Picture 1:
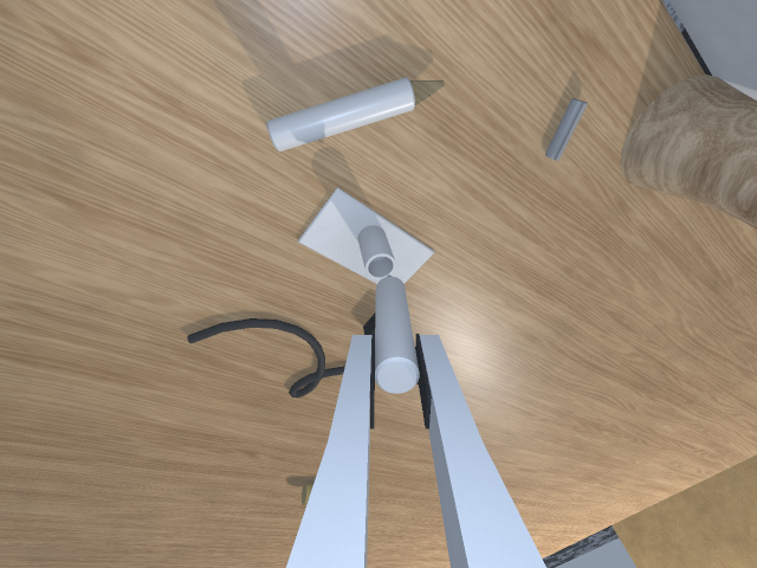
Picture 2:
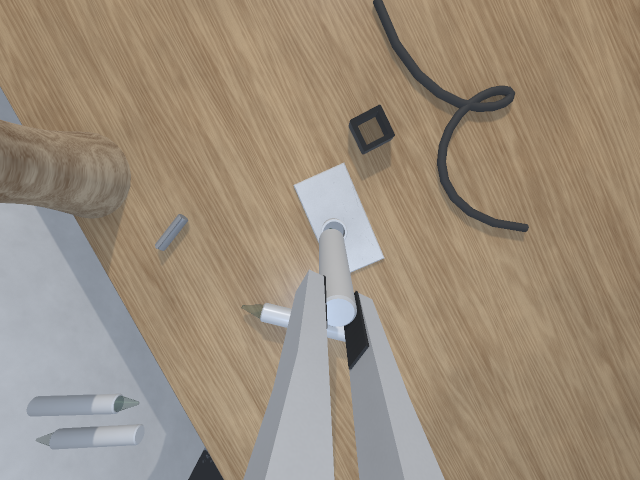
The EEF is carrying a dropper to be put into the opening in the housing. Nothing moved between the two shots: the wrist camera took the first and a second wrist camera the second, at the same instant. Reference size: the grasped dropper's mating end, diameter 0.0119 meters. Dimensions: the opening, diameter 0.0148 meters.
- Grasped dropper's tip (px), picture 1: (389, 276)
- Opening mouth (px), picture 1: (380, 267)
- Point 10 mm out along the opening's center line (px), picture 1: (384, 277)
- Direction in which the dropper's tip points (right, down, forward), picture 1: [0.00, -0.39, 0.92]
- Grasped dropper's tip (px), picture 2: (330, 229)
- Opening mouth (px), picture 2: (334, 232)
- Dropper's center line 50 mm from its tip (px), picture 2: (333, 265)
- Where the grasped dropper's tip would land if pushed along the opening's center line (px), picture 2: (330, 228)
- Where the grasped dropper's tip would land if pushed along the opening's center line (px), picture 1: (386, 267)
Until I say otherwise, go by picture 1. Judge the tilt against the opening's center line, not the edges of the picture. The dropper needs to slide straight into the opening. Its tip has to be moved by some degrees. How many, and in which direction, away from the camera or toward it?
17 degrees, toward the camera.
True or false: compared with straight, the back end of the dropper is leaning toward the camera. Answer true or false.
true
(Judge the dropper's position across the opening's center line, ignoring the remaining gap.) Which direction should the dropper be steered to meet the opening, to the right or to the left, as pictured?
It should be steered to the left.
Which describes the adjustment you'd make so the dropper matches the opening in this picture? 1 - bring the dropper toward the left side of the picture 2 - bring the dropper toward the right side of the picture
1
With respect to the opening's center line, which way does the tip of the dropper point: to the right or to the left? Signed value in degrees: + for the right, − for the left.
5
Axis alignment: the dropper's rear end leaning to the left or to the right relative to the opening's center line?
Left
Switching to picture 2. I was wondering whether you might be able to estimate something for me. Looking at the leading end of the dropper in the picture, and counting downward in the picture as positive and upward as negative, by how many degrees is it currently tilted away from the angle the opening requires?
-18°
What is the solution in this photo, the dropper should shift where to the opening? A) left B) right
B
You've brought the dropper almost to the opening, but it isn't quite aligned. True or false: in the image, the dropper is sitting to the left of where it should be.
True
